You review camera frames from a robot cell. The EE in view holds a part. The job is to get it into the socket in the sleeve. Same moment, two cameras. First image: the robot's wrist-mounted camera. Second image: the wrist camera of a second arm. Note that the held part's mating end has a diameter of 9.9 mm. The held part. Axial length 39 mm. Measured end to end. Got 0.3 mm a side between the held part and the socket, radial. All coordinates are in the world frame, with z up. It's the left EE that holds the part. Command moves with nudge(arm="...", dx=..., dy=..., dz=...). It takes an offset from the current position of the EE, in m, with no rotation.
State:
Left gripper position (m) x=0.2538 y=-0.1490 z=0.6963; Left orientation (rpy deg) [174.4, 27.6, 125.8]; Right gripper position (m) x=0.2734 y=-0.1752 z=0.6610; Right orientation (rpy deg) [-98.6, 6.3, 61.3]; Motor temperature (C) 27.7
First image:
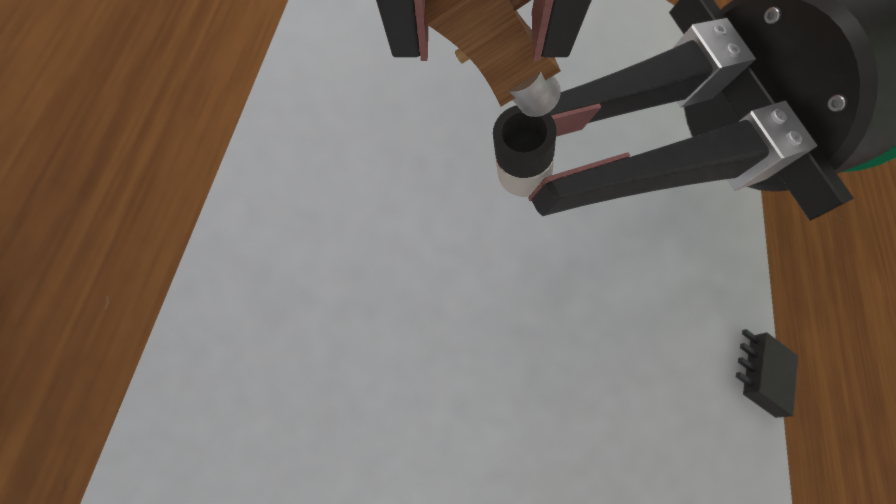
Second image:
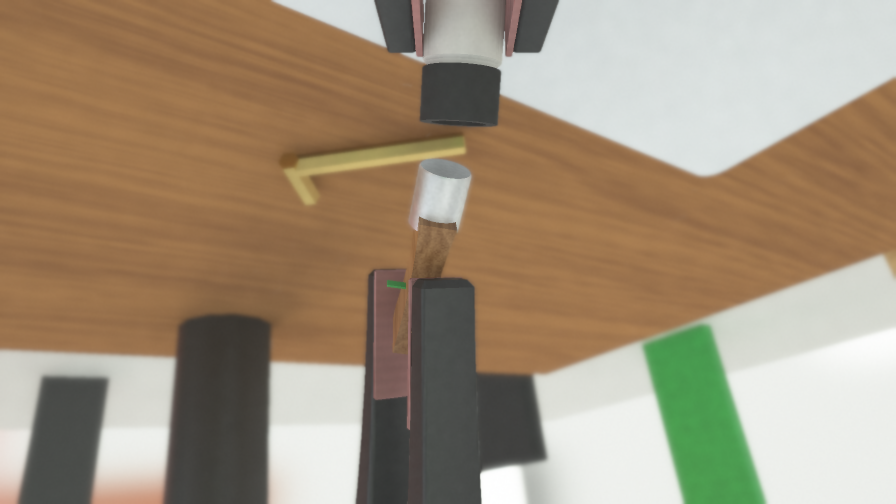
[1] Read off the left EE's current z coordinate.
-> 0.6963
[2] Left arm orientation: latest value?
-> [174.4, 27.6, 125.8]
